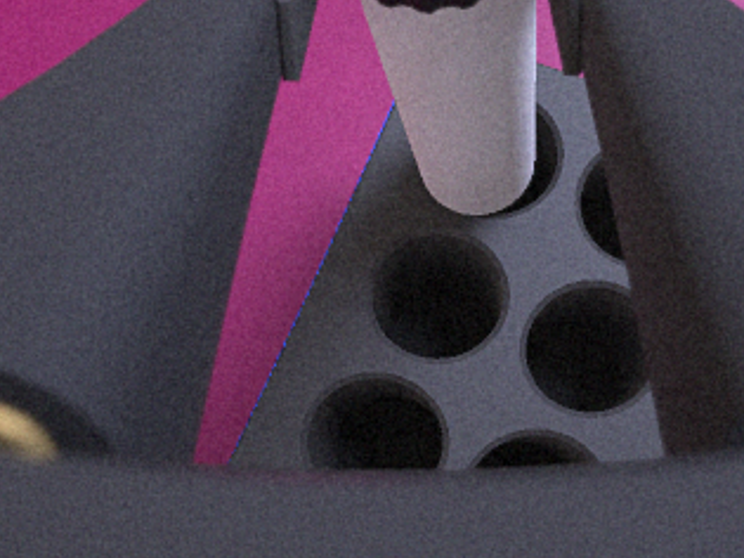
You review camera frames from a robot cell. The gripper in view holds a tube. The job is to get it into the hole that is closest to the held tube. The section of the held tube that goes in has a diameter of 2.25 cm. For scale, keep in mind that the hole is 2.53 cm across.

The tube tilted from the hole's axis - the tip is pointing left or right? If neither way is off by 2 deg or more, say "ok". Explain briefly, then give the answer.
Tip at [477, 161]
50 mm back along its center line: [463, 80]
If it were straight, that would be at [481, 78]
The difference has a component of 17.9 px left
At about 6.36 px/mm, that's 17.9 / 6.36 = 2.8 mm
Its top leans asin(2.8 / 50) = 3° that way, so its tip points right
So: Right
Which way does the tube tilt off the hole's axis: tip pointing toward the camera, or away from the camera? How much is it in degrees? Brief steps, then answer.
Tip at [477, 161]
50 mm back along its center line: [463, 80]
If it were straight, that would be at [481, 78]
The difference has a component of 3.2 px toward the camera
At about 5.9 px/mm, that's 3.2 / 5.9 = 0.5 mm
Its top leans asin(0.5 / 50) = 1° that way, so its tip points away from the camera
So: 1 deg away
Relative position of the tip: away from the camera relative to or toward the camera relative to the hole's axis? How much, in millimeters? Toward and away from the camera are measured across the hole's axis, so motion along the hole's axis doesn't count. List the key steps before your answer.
Tip at [477, 161], hole at [495, 153]
Gap along the axis ≈ 2.3 mm
Pushed straight in, it lands at [476, 164]
Its miss has a component of 12.8 px toward the camera
Scale that way ≈ 4.71 px/mm
Offset = 12.8 / 4.71 = 2.7 mm
So: 2.7 mm toward
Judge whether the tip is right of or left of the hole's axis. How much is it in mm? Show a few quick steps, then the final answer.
Tip at [477, 161], hole at [495, 153]
Gap along the axis ≈ 2.3 mm
Pushed straight in, it lands at [476, 164]
Its miss has a component of 17.2 px left
Scale that way ≈ 5.01 px/mm
Offset = 17.2 / 5.01 = 3.4 mm
So: 3.4 mm left
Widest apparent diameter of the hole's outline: 126 px
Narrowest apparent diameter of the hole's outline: 117 px
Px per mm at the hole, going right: 5.0
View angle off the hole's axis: 16 deg
